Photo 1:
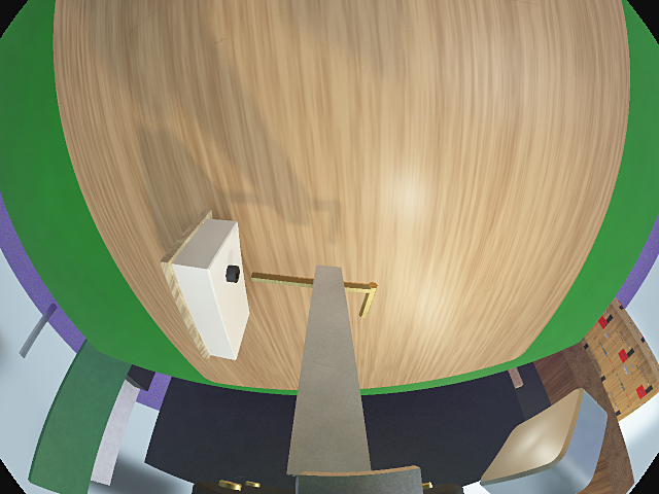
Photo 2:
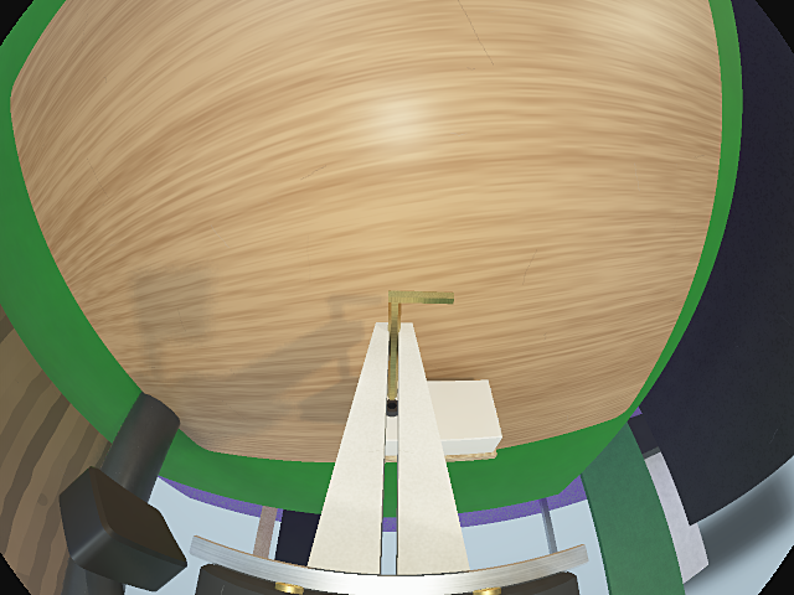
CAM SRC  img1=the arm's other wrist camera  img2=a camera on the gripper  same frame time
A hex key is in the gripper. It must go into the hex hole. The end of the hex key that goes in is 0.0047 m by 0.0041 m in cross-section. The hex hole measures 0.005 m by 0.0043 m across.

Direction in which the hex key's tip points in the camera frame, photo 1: [-0.99, -0.10, -0.06]
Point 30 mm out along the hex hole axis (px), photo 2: (392, 366)
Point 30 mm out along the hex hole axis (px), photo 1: (297, 281)
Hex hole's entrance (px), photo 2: (392, 405)
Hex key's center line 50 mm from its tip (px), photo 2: (394, 316)
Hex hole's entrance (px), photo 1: (237, 274)
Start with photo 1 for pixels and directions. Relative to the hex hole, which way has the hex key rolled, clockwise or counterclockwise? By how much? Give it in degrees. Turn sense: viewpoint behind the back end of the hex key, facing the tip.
Unclear from this view: probably between 13 degrees clockwise and 22 degrees counterclockwise. A closer look or another angle would help.
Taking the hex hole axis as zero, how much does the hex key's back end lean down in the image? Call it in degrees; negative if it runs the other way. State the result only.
0
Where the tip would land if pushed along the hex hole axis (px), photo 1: (237, 274)
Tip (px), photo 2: (392, 396)
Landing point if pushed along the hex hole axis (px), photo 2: (392, 405)
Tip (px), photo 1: (252, 276)
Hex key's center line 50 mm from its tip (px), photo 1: (354, 287)
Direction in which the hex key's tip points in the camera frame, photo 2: [-0.02, 0.82, 0.57]
